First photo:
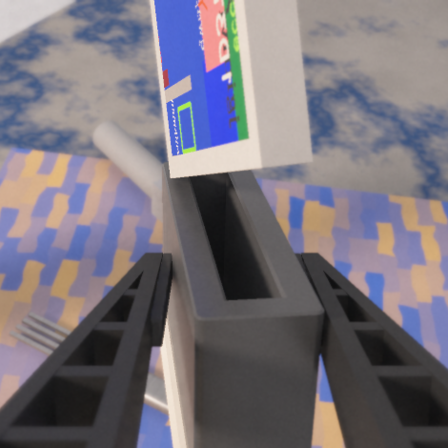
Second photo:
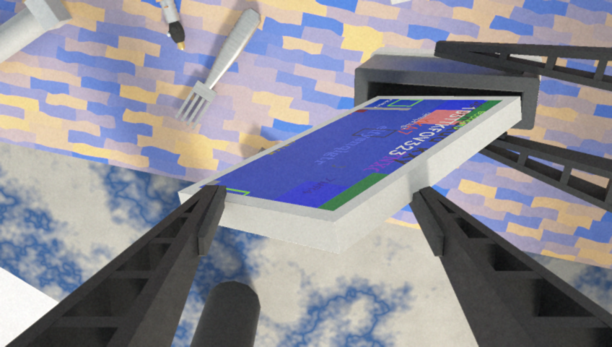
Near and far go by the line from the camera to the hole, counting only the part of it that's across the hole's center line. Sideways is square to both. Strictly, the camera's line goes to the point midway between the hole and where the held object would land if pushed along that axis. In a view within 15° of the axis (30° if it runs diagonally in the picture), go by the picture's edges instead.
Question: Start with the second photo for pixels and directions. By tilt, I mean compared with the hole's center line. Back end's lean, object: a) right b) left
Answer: b
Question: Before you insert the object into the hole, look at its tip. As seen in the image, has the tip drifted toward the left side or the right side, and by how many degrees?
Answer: The right side, 17 degrees
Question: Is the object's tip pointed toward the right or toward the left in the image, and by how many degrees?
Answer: Toward the right, 17°
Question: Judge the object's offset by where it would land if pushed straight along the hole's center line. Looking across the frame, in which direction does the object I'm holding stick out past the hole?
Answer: To the right.
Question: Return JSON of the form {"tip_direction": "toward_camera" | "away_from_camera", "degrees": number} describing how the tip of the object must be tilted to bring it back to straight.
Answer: {"tip_direction": "away_from_camera", "degrees": 13}
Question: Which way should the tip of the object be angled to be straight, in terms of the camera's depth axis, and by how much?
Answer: Away from the camera, 13°
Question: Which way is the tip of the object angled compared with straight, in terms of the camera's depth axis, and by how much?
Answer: Toward the camera, 13°
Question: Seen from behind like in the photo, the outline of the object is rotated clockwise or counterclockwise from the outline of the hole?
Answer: counterclockwise
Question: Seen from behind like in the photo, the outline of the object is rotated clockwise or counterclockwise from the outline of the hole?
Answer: counterclockwise
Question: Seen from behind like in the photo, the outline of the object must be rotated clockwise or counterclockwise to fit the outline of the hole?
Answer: clockwise
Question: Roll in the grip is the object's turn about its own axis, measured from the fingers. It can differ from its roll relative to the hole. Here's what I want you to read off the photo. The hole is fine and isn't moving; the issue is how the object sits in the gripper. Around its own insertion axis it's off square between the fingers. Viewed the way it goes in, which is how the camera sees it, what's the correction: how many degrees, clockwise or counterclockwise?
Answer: 14 degrees clockwise
